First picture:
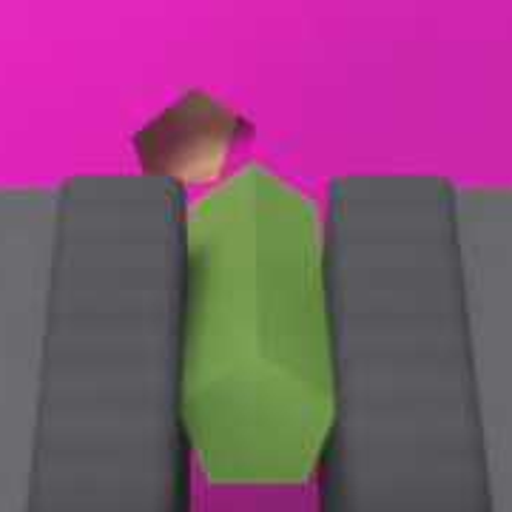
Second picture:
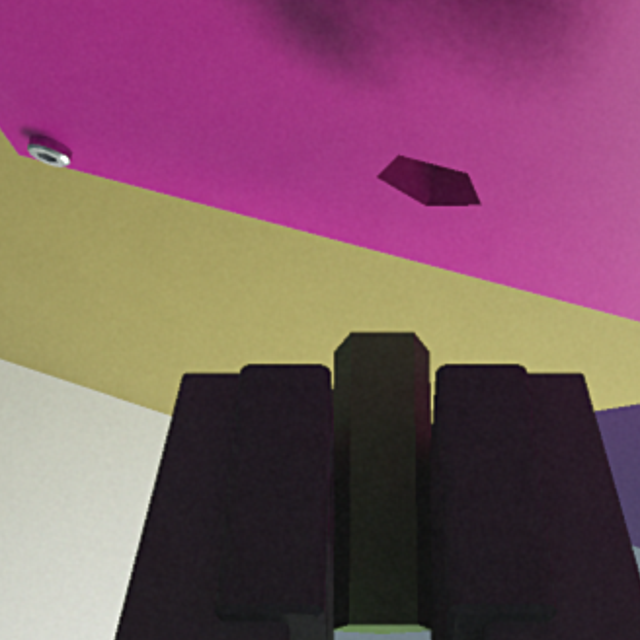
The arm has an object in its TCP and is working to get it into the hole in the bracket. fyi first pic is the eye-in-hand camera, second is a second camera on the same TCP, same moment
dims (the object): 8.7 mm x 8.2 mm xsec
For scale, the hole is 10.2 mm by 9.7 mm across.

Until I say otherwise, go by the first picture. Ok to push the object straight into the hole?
Not yet. Swing the object's rear end 16° right and 5° toward the top of the picture, pivoting on its tip. Then guide it straight in.
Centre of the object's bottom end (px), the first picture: [253, 223]
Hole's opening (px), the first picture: [194, 152]
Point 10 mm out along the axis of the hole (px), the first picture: [228, 194]
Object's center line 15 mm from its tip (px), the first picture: [255, 334]
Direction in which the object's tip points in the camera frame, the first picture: [0.00, -0.46, 0.89]
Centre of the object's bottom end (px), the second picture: [382, 346]
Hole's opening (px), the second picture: [430, 184]
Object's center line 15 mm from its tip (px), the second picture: [382, 513]
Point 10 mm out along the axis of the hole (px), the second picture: [401, 284]
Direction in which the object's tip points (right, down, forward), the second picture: [0.00, -0.96, 0.28]
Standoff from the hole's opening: 16.0 mm
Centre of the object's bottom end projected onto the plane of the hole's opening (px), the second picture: [428, 184]
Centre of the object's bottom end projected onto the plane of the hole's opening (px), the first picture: [196, 151]
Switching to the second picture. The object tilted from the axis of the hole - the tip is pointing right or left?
Left
